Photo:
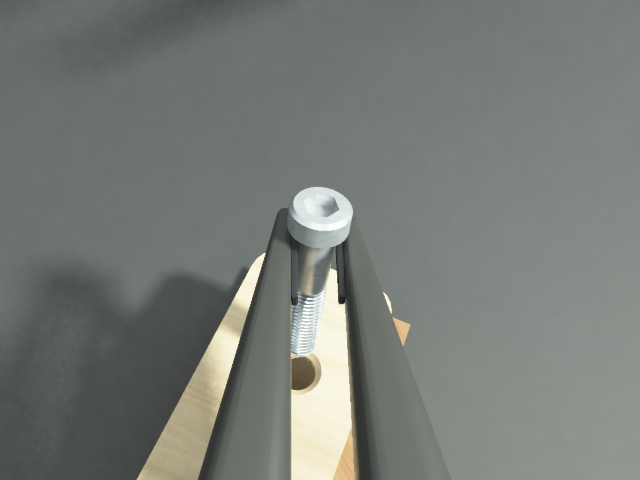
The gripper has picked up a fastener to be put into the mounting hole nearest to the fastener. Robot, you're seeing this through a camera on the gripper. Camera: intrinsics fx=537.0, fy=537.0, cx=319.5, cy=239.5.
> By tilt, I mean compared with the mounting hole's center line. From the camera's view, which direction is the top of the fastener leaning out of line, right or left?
Right
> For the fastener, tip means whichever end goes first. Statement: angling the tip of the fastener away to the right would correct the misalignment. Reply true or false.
true
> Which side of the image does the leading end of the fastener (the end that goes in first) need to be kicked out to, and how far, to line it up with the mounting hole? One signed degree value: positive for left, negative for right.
-2°
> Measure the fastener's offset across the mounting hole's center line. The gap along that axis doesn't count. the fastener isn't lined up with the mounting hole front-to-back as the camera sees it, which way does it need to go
forward, toward the camera
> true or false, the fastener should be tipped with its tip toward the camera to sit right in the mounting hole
false
